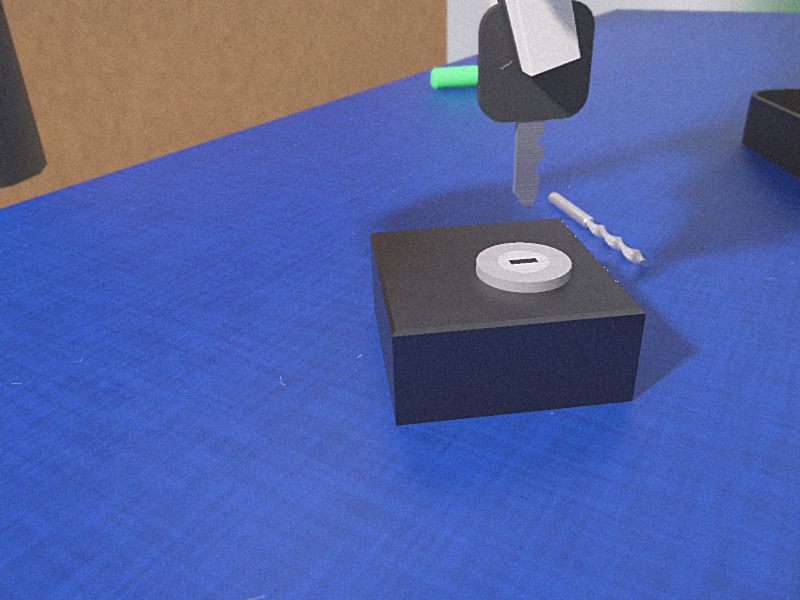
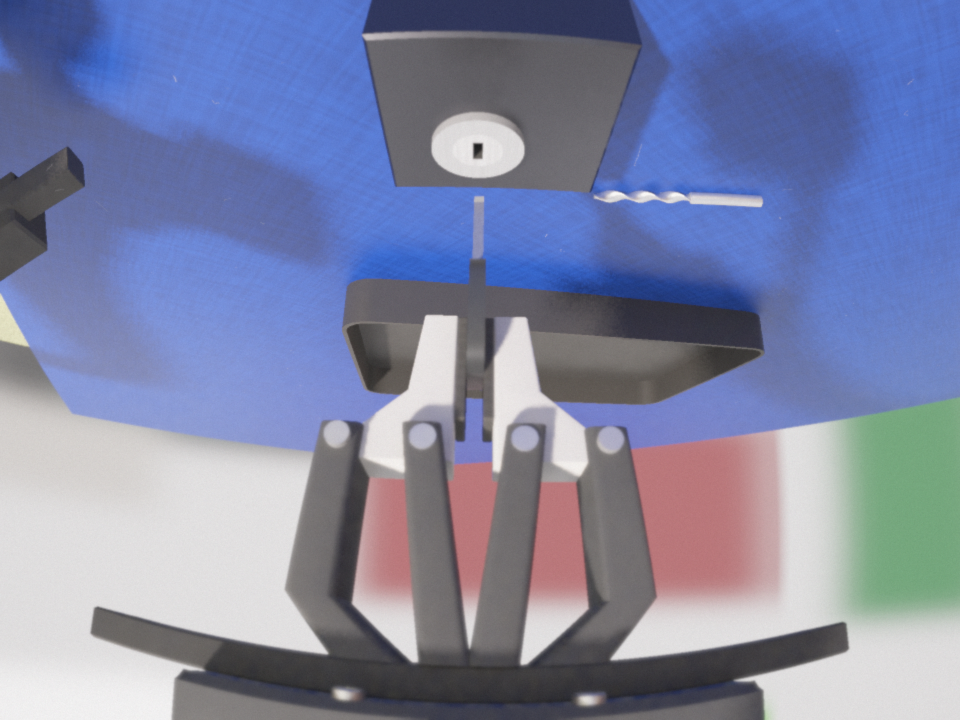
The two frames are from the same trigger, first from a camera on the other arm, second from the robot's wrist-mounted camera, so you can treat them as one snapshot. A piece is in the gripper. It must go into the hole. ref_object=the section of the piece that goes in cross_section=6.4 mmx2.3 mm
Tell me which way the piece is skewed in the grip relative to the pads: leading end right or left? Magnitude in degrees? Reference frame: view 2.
0 degrees
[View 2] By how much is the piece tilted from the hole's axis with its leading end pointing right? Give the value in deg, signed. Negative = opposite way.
0
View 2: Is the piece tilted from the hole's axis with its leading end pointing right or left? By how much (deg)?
0 degrees
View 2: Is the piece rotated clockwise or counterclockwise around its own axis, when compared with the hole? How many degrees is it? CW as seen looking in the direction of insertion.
0 degrees
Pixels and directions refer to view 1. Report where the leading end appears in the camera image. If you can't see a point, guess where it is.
[526, 204]
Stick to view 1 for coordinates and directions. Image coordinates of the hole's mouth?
[523, 261]
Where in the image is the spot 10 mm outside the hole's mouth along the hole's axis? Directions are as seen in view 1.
[525, 222]
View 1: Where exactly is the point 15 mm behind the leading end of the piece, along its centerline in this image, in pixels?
[530, 140]
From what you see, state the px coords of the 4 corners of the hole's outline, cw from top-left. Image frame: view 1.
[508, 260], [535, 257], [538, 262], [511, 264]
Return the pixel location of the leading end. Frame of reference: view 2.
[479, 198]
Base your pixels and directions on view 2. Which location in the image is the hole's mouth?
[477, 151]
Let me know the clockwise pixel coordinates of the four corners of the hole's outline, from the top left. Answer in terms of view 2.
[472, 142], [483, 142], [483, 159], [472, 159]
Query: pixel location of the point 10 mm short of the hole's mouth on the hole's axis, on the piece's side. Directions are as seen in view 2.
[477, 183]
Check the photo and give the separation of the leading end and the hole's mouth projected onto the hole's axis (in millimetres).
14
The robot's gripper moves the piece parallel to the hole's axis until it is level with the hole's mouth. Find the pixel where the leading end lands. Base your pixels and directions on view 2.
[480, 151]
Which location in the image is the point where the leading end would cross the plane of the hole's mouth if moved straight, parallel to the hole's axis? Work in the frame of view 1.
[523, 260]
